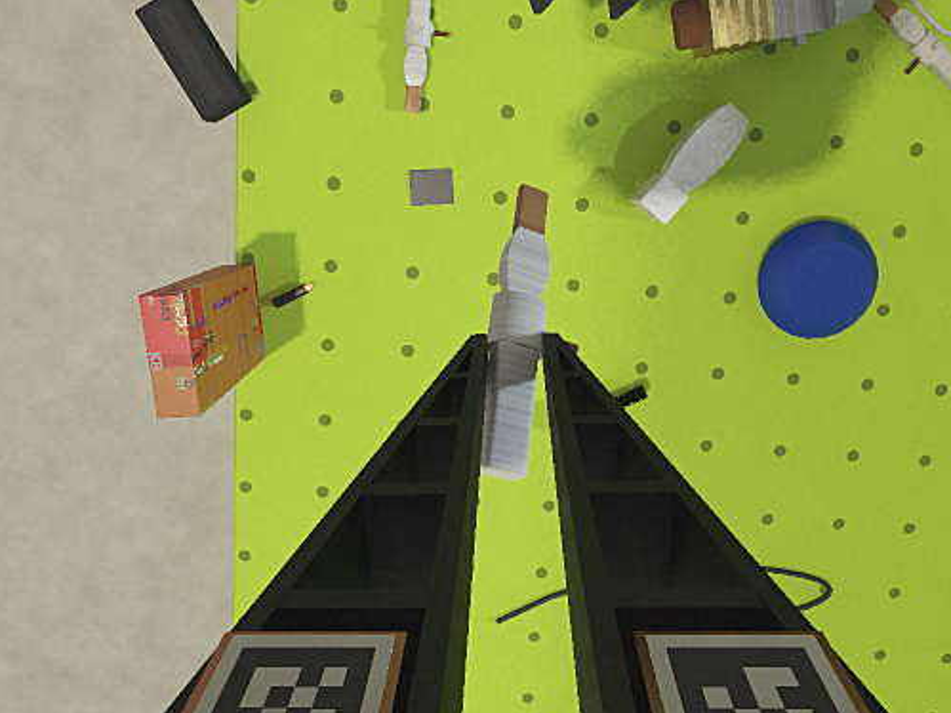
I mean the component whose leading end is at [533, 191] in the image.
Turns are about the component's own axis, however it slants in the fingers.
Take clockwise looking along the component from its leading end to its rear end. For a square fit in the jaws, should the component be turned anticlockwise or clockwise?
Clockwise

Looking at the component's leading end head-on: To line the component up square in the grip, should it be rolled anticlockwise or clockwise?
Clockwise

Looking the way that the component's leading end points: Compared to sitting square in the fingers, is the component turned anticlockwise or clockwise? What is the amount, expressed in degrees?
26° clockwise
